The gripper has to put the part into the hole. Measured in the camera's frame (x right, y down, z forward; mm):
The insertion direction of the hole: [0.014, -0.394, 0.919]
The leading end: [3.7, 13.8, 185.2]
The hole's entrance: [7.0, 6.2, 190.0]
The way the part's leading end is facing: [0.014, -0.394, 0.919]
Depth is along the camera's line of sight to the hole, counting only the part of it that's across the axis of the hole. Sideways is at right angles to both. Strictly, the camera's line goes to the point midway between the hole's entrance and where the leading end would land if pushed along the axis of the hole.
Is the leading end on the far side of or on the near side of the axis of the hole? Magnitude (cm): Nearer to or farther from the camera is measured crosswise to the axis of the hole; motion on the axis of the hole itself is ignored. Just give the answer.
0.5 cm to the far side
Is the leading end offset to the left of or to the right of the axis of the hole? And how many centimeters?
0.3 cm left
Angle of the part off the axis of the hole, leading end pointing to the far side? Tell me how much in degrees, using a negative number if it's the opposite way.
0.0
